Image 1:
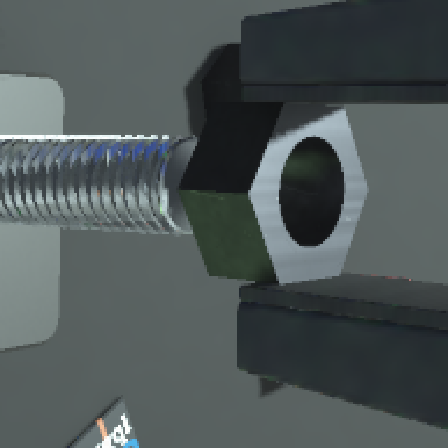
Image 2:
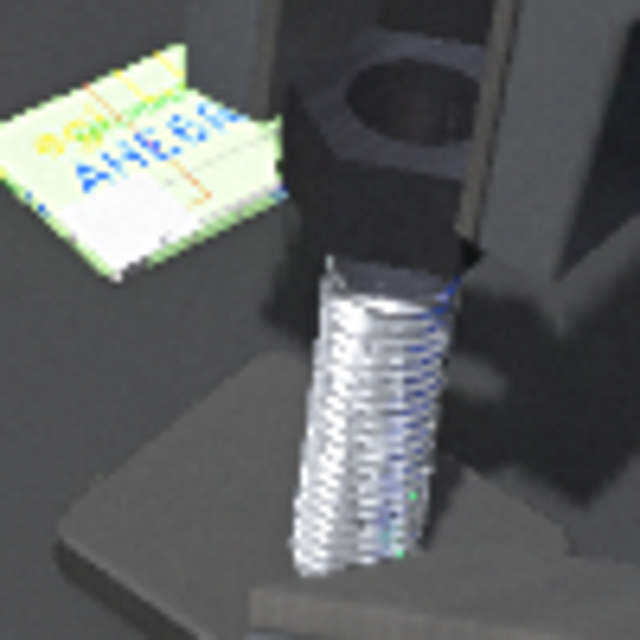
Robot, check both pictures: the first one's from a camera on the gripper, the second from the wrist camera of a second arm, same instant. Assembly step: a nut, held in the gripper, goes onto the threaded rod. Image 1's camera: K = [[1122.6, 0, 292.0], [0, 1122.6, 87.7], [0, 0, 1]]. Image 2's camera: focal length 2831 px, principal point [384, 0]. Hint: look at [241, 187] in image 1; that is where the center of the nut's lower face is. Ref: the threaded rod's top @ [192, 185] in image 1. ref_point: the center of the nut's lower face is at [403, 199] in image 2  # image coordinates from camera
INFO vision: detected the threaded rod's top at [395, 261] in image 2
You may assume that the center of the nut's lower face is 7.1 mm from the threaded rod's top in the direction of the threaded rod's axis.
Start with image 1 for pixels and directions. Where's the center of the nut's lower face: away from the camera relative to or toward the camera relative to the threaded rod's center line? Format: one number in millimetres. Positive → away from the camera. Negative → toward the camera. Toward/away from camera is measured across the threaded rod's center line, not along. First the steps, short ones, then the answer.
Image 1: leading end at [241, 187], threaded rod at [192, 185]
Image 2: leading end at [403, 199], threaded rod at [395, 261]
Let g be the gap along the axis, d the offset away from image 1's camera, and s the offset downward in image 1
s ≈ 0.0 mm
In image 1 it looks 5.6 mm out along the axis: 0.78 g + 0.62 d = 5.6
In image 2 it looks 5.3 mm out along the axis: 0.74 g - 0.55 d + 0.38 s = 5.3
Solving: g = 7.2 mm, d = 0.0 mm
=> 0.0
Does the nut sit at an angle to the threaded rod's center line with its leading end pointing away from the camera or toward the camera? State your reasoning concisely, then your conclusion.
Leading end at [241, 187]
10 mm back along its center line: [311, 191]
If it were straight, that would be at [314, 189]
The difference has a component of 3.0 px toward the camera
At about 4.86 px/mm, that's 3.0 / 4.86 = 0.6 mm
Its back end leans asin(0.6 / 10) = 3° that way, so its leading end points away from the camera
=> Away
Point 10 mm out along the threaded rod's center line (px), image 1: [261, 188]
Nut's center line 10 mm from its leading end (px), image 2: [419, 103]
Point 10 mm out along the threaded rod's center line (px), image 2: [407, 173]
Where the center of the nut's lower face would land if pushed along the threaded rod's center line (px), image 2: [395, 261]
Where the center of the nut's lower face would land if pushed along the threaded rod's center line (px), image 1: [192, 185]
